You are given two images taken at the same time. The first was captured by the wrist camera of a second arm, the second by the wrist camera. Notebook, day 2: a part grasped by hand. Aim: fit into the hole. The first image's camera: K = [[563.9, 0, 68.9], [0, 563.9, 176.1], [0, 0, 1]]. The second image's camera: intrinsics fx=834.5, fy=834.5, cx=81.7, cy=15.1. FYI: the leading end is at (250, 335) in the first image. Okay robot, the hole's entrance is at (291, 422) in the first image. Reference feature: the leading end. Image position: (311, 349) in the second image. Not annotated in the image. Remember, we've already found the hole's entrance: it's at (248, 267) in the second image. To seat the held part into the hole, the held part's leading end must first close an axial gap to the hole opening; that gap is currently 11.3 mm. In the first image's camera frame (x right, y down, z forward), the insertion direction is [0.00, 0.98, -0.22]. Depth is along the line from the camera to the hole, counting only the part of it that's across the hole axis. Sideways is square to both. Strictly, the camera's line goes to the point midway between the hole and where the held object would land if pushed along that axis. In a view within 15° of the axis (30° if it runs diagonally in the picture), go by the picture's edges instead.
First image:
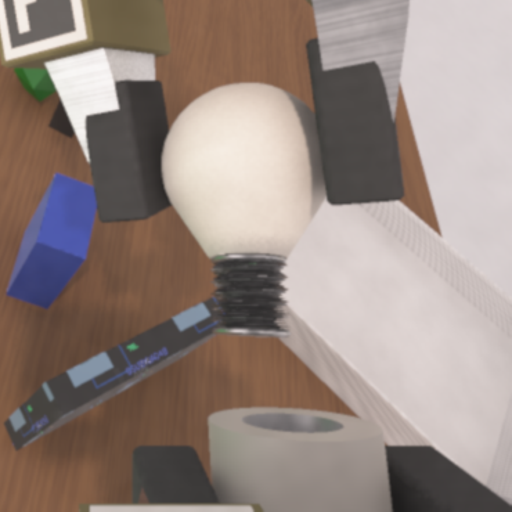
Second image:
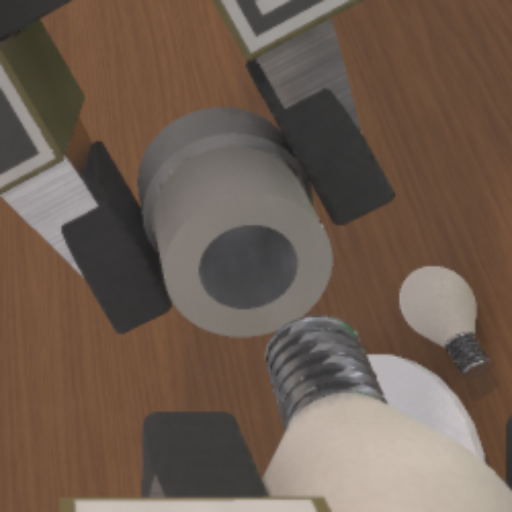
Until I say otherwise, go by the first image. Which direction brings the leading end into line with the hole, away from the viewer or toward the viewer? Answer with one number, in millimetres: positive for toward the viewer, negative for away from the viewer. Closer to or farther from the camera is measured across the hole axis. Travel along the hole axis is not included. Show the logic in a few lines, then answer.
The first image: leading end at (250, 335), hole at (291, 422)
The second image: leading end at (311, 349), hole at (248, 267)
Let g be the gap along the axis, d the offset away from the first image's camera, and s the offset to the right in the first image
s ≈ -4.7 mm
In the first image it looks 12.0 mm out along the axis: 0.98 g + 0.18 d = 12.0
In the second image it looks 11.2 mm out along the axis: 0.61 g + 0.78 d - 0.11 s = 11.2
Solving: g = 11.4 mm, d = 4.8 mm
So: 4.8

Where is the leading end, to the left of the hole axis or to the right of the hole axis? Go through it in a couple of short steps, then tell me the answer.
Leading end at (250, 335), hole at (291, 422)
Gap along the axis ≈ 11.3 mm
Pushed straight in, it lands at (256, 413)
Its miss has a component of 34.5 px to the left
Scale that way ≈ 7.31 px/mm
Offset = 34.5 / 7.31 = 4.7 mm
So: left

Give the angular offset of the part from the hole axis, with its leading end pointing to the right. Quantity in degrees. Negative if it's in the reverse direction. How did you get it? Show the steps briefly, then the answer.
Leading end at (250, 335)
30 mm back along its center line: (243, 152)
If it were straight, that would be at (237, 148)
The difference has a component of 4.9 px to the right
At about 6.22 px/mm, that's 4.9 / 6.22 = 0.8 mm
Its rear end leans asin(0.8 / 30) = 2° that way, so its leading end points to the left
So: -2

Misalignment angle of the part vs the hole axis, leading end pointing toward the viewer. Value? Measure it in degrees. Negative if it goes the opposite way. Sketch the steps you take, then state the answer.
Leading end at (250, 335)
30 mm back along its center line: (243, 152)
If it were straight, that would be at (237, 148)
The difference has a component of 3.2 px away from the viewer
At about 1.5 px/mm, that's 3.2 / 1.5 = 2.1 mm
Its rear end leans asin(2.1 / 30) = 4° that way, so its leading end points toward the viewer
So: 4
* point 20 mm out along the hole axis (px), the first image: (279, 277)
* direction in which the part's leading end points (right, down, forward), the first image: [-0.05, 0.96, -0.28]
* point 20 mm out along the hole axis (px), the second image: (287, 378)
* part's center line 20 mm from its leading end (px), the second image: (365, 501)
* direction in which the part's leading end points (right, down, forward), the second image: [-0.02, -0.40, 0.92]
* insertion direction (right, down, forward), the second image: [-0.03, -0.33, 0.94]
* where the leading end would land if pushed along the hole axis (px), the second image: (287, 290)

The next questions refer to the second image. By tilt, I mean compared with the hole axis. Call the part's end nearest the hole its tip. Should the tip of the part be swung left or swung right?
It should be swung left.
